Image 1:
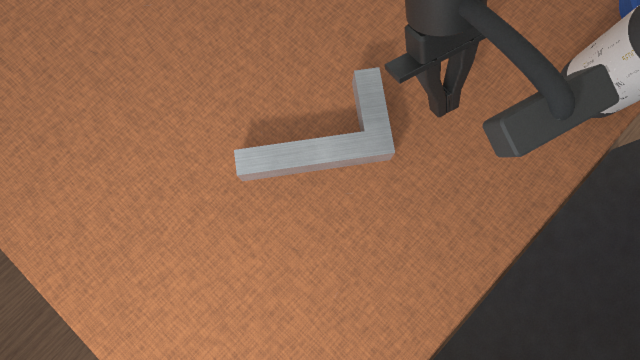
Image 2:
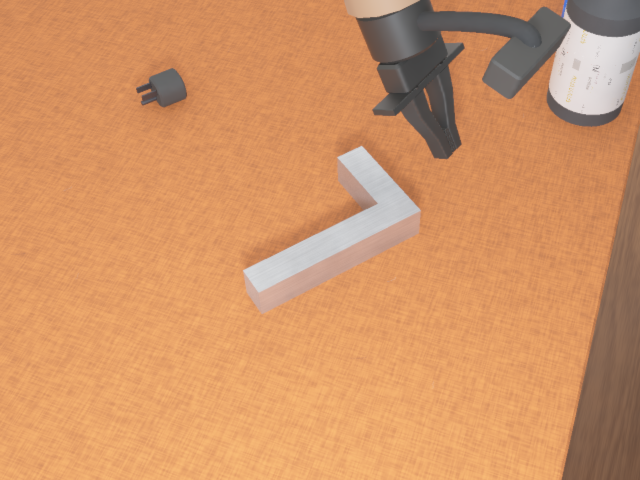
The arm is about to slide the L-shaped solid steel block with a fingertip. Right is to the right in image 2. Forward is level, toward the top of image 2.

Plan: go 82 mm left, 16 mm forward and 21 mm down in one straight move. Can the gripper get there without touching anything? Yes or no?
No
